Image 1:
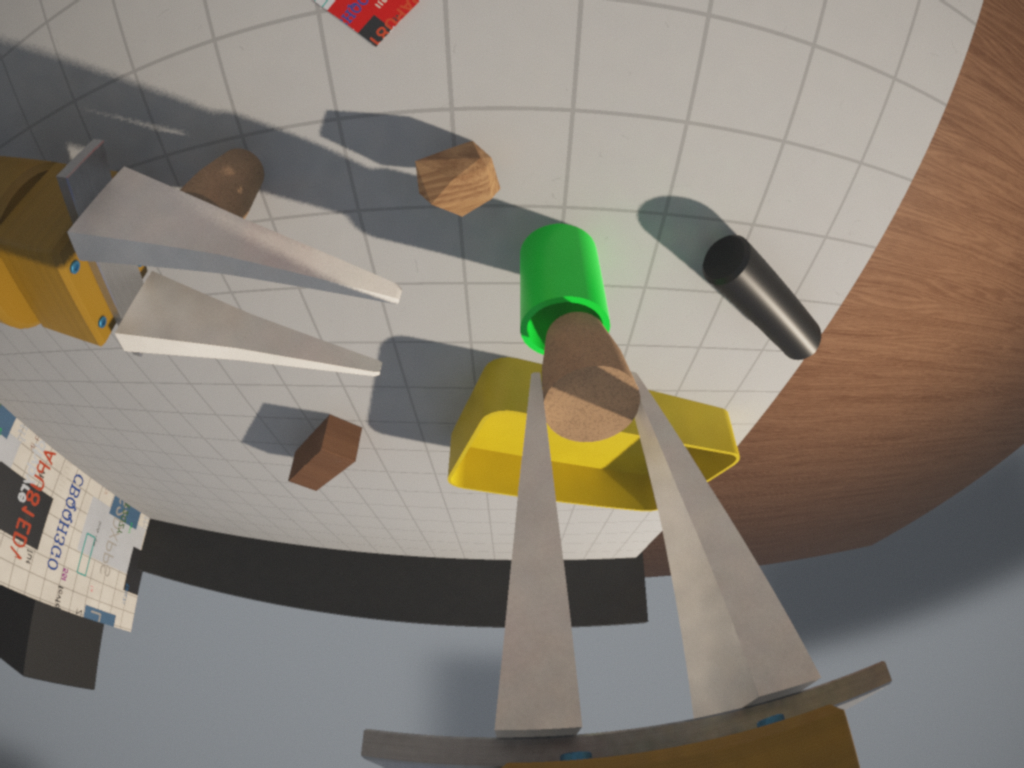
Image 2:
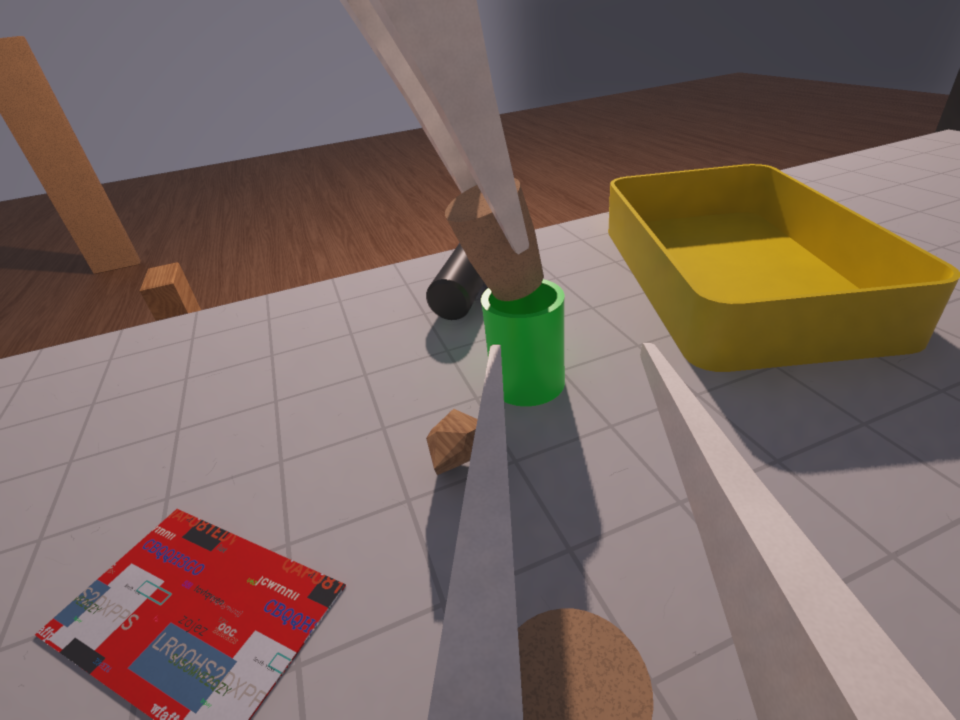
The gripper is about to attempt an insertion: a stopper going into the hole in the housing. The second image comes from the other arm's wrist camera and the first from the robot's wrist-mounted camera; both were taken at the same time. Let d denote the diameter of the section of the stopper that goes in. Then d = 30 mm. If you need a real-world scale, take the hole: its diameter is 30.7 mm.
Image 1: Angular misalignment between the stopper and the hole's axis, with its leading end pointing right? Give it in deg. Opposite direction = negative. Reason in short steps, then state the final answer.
Leading end at (576, 338)
30 mm back along its center line: (587, 384)
If it were straight, that would be at (582, 402)
The difference has a component of 6.1 px right
At about 2.86 px/mm, that's 6.1 / 2.86 = 2.1 mm
Its back end leans asin(2.1 / 30) = 4° that way, so its leading end points left
Answer: -4
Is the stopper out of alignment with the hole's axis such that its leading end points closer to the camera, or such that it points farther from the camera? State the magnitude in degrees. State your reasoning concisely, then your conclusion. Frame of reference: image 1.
If it were straight, the stopper would be seen about 49° from end-on
It's seen about 32° from end-on
Its back end leans 49 - 32 = 17° closer to the camera, so its leading end points farther from the camera
Answer: 17 degrees farther
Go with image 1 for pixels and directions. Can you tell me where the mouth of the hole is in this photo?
(565, 329)
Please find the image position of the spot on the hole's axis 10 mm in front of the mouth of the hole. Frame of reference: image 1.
(566, 348)
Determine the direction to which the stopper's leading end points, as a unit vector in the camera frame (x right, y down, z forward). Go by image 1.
[-0.01, -0.60, 0.80]
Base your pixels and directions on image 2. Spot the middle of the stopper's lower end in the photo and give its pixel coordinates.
(518, 283)
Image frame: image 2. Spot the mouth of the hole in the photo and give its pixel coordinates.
(522, 296)
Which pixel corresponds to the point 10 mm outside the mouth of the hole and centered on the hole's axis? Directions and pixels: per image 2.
(521, 276)
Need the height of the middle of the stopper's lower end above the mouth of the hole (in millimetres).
4.8
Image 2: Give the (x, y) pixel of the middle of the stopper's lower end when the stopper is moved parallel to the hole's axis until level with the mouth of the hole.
(518, 293)
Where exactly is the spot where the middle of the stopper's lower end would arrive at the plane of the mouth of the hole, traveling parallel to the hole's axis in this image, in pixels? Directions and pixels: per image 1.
(575, 329)
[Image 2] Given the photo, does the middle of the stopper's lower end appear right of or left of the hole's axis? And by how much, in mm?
1.7 mm left
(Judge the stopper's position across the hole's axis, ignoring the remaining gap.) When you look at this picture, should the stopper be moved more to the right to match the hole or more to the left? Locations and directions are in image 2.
right
